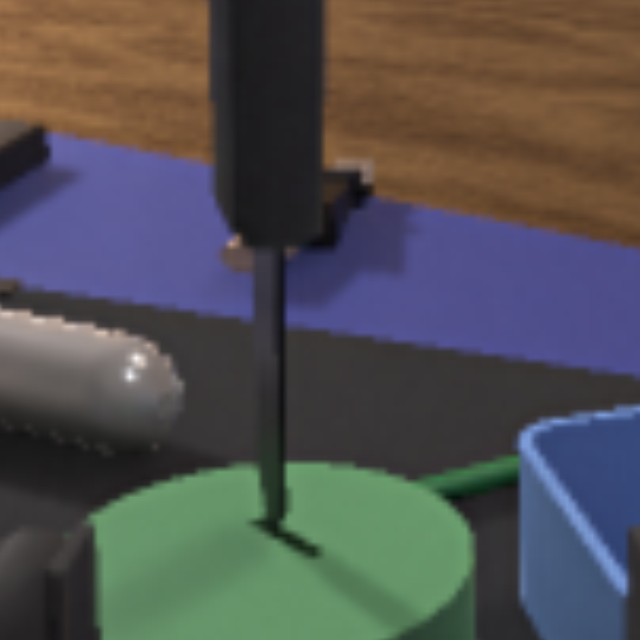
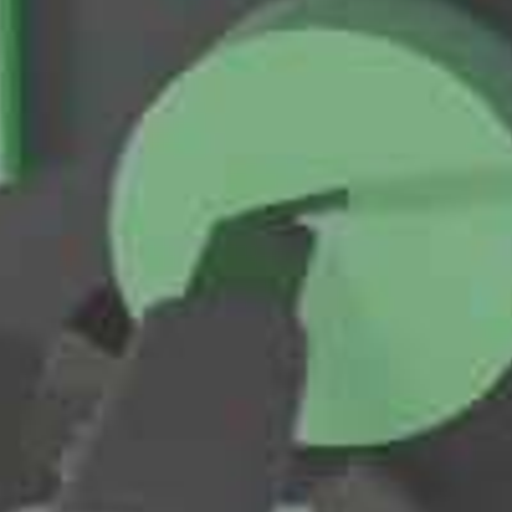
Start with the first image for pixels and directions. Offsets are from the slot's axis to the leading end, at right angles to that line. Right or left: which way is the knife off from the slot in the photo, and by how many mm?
Left, 2.2 mm
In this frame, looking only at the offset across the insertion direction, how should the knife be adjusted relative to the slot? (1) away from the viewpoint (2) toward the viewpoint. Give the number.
2
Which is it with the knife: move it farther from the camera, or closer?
Move it closer to the camera, 3.5 mm.
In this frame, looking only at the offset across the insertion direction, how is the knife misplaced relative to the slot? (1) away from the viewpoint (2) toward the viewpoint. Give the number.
1
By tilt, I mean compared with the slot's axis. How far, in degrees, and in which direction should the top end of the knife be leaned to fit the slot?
4° to the left
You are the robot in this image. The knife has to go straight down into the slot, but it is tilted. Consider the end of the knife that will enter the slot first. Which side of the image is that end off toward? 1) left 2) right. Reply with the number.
1
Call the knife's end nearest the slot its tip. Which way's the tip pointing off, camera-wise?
Away from the camera.
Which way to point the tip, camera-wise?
Toward the camera.
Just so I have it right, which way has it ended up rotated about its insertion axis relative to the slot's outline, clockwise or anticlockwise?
Clockwise
